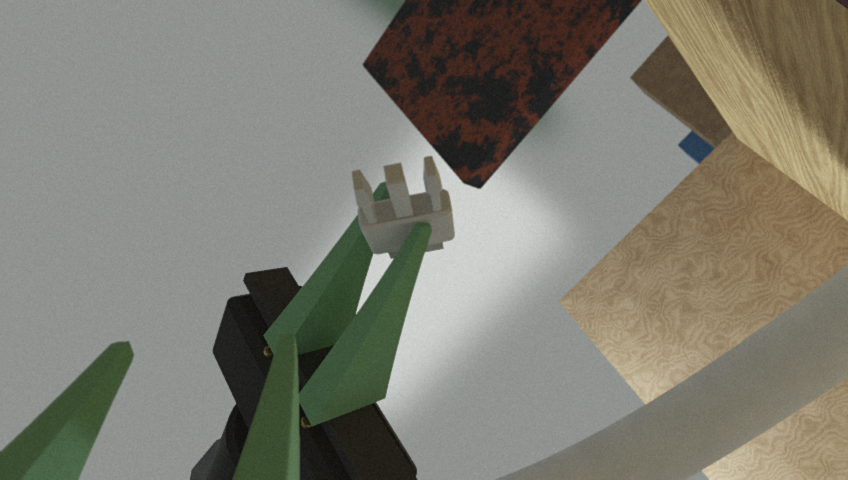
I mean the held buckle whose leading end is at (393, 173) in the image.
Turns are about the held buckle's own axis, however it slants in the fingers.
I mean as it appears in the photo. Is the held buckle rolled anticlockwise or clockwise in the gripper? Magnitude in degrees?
clockwise, 25.4°
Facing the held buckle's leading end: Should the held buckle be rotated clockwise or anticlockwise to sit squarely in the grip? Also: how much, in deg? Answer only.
anticlockwise, 25.4°
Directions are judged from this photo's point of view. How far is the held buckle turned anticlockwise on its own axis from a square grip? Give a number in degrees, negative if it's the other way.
-25.4
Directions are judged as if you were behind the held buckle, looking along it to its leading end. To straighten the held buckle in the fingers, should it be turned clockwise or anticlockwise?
clockwise
